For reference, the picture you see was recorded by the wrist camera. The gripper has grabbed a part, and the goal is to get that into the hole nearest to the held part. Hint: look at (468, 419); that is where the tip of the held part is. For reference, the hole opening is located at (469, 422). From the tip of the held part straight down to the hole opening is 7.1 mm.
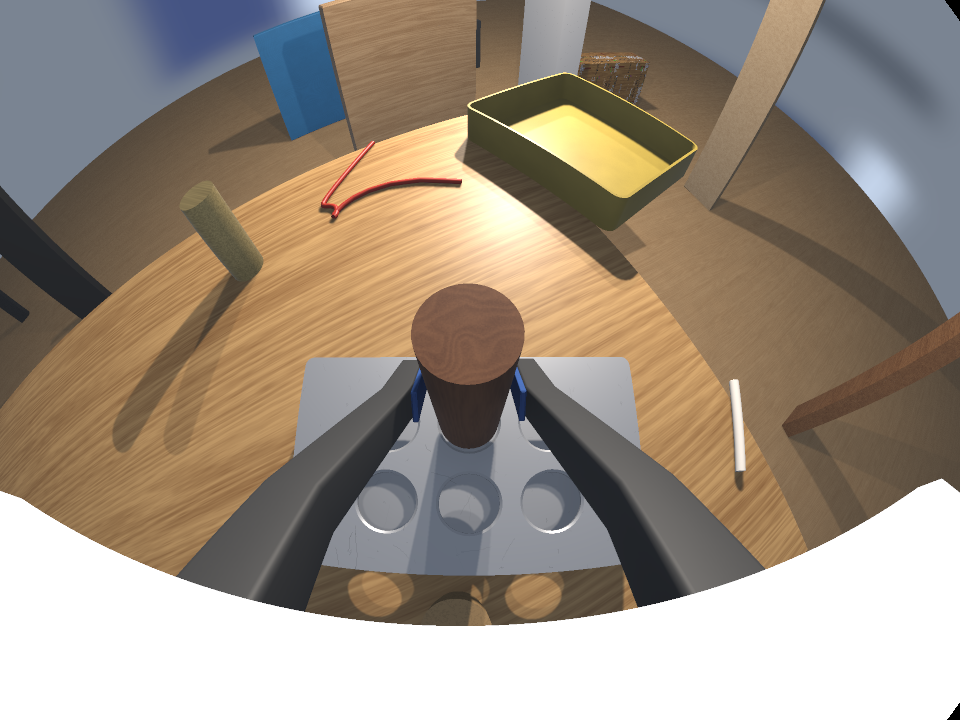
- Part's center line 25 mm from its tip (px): (468, 405)
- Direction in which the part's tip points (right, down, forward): [0.00, 0.39, 0.92]
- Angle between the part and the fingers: 41 deg
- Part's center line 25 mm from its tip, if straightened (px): (468, 405)
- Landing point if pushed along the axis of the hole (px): (468, 422)
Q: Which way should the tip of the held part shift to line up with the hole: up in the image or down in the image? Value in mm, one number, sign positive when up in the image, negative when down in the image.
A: 0.4
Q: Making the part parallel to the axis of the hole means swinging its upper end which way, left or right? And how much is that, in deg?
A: 0 deg
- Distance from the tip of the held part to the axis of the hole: 0.4 mm
